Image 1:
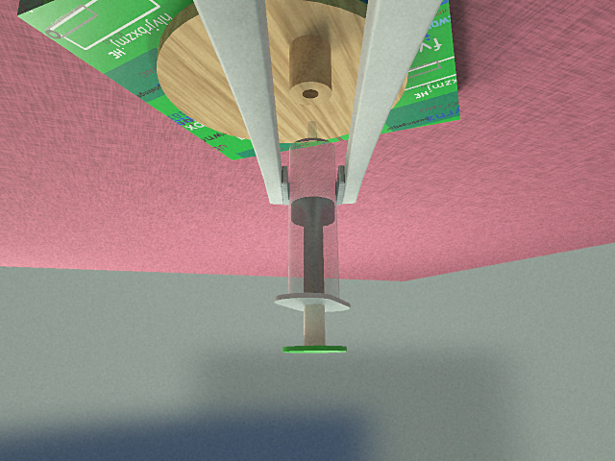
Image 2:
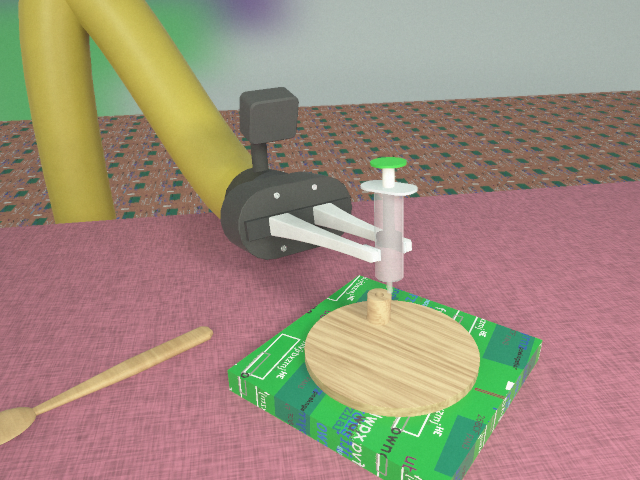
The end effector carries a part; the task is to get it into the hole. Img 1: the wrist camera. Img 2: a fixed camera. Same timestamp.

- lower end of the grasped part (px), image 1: (311, 123)
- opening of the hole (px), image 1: (310, 94)
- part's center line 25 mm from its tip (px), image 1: (312, 181)
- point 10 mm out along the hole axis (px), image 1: (310, 118)
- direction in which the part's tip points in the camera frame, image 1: [-0.01, -0.95, 0.31]
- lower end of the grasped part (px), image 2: (389, 292)
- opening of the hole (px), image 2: (379, 294)
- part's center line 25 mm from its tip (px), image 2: (389, 256)
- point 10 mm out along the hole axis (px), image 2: (380, 281)
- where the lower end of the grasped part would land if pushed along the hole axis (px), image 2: (389, 301)
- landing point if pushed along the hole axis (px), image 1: (311, 107)
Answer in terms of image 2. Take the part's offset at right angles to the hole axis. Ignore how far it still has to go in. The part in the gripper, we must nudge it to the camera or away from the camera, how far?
Away from the camera, 7.5 mm.
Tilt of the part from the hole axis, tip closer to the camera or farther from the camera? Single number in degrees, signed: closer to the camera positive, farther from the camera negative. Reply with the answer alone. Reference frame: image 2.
4
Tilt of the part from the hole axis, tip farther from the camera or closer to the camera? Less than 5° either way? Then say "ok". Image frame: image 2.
ok
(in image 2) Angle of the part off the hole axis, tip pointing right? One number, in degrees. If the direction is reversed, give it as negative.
3
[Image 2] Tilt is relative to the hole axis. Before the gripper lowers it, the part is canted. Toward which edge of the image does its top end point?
Left
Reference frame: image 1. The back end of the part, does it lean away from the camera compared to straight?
No
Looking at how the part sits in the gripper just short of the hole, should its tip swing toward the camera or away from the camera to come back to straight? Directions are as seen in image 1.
Its tip should swing 5° toward the camera.
